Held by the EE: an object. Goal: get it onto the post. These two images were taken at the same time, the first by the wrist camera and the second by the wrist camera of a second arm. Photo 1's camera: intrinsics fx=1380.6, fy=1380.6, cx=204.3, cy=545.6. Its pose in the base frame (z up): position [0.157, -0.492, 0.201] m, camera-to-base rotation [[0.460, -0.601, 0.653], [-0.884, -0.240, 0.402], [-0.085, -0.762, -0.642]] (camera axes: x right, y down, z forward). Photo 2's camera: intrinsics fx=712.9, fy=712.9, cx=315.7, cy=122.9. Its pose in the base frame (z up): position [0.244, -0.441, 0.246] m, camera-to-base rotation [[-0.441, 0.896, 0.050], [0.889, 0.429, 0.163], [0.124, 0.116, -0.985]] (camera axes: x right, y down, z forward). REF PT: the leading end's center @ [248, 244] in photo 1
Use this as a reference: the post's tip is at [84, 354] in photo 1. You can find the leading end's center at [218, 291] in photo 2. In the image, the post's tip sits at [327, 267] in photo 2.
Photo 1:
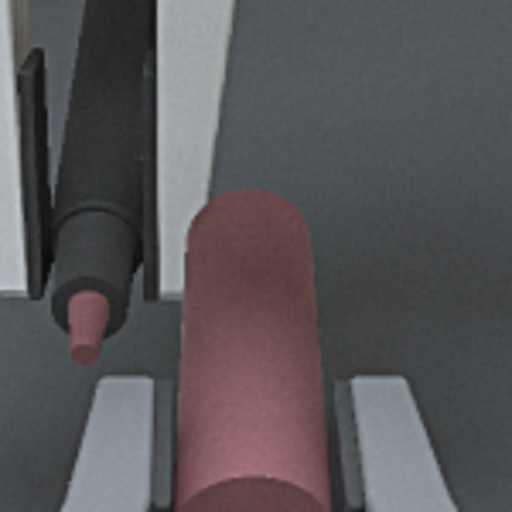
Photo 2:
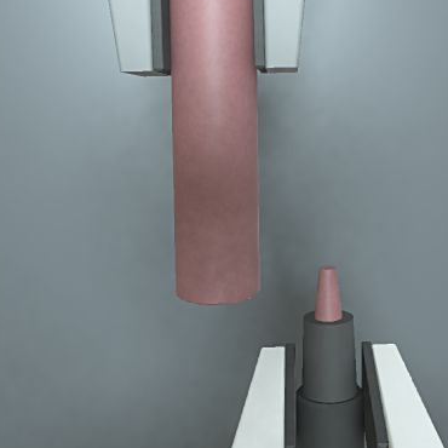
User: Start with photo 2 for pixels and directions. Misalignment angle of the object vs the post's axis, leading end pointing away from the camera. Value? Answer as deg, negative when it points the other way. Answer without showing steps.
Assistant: 2

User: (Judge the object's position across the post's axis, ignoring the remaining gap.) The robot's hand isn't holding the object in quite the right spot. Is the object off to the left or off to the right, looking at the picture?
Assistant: It's off to the left.

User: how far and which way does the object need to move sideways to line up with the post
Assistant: 20.3 mm right

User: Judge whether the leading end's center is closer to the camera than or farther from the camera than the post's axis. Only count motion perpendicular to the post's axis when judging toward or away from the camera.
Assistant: Closer

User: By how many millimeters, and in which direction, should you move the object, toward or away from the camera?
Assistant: 15.5 mm away from the camera
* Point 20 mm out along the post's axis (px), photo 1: [72, 459]
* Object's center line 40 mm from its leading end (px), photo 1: [251, 462]
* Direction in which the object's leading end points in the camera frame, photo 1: [0.02, -0.68, 0.74]
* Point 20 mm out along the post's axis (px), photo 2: [325, 167]
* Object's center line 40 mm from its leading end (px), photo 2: [214, 61]
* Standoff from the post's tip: 0.3 mm
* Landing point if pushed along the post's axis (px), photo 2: [218, 293]
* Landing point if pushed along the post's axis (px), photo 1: [248, 243]
